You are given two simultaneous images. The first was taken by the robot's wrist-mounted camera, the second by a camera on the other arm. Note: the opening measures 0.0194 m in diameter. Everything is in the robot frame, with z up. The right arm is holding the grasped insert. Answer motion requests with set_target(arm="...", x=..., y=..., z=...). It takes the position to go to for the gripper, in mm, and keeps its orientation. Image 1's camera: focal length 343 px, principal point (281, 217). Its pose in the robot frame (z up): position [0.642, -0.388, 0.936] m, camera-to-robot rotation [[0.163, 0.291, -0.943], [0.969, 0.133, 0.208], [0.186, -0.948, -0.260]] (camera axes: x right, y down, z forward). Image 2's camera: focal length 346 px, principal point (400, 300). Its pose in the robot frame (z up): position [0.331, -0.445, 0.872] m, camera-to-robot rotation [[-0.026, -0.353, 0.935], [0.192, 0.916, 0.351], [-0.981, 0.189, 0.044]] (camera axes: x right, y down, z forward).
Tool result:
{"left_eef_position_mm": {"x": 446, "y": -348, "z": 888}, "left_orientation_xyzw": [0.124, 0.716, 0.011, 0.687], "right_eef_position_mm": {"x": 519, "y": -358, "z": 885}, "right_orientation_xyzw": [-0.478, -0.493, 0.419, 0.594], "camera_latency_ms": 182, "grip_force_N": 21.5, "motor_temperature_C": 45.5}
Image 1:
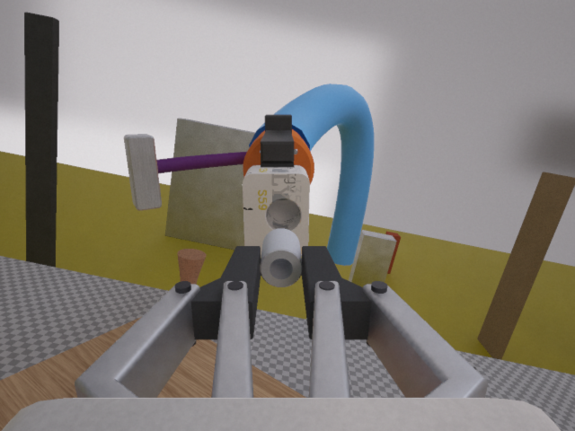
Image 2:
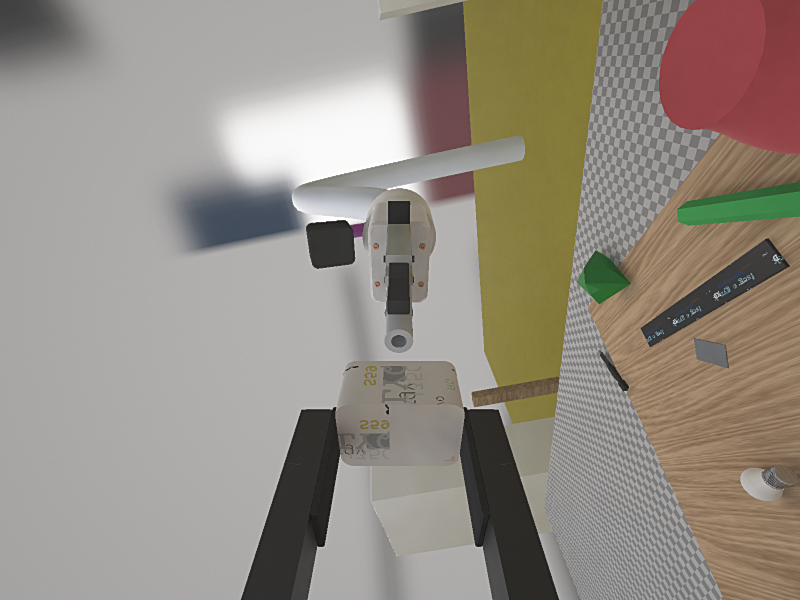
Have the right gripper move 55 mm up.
set_target(arm="right", x=519, y=-358, z=940)
